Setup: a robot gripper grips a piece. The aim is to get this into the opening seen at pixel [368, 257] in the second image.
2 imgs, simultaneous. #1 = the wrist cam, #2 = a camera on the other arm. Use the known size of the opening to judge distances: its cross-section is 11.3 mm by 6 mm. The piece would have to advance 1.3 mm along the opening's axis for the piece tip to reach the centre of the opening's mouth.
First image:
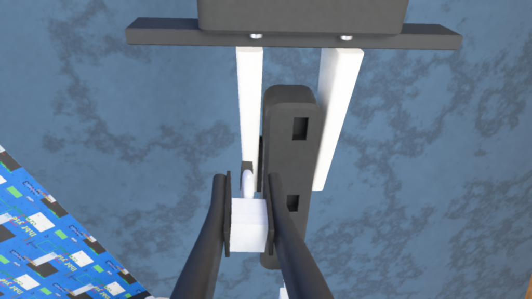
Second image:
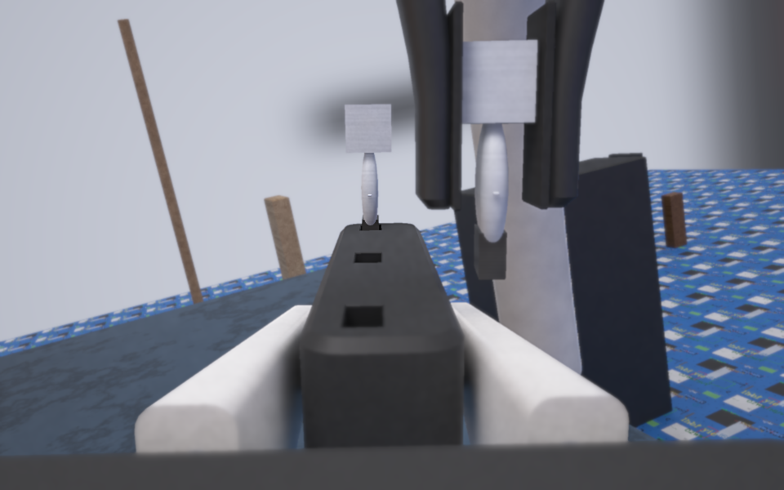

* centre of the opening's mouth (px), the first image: (292, 203)
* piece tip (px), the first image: (246, 169)
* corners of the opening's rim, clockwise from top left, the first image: (287, 195), (299, 195), (297, 212), (285, 212)
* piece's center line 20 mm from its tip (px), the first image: (247, 198)
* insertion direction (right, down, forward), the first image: [-0.07, -0.54, 0.84]
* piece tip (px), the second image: (489, 273)
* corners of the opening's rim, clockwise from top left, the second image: (356, 252), (381, 251), (381, 262), (354, 262)
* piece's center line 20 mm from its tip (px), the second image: (491, 166)
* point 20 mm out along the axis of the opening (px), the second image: (366, 168)
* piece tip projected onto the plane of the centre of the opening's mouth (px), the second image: (488, 280)
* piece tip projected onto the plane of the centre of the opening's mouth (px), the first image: (246, 167)
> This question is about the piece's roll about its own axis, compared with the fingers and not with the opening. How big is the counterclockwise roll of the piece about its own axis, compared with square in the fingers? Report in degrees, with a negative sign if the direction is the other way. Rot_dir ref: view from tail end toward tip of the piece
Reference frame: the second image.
-5
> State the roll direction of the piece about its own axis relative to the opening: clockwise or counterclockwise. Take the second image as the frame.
clockwise
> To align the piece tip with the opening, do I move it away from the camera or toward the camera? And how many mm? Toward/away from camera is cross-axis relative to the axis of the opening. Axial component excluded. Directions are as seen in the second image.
20.8 mm away
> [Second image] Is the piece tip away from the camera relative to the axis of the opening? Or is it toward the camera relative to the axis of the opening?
toward
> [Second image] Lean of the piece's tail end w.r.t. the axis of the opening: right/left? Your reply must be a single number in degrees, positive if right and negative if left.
0
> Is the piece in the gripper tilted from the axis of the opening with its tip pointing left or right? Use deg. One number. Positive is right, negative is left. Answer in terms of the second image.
0
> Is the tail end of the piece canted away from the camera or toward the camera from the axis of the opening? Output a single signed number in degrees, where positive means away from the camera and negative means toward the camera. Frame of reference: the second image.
0
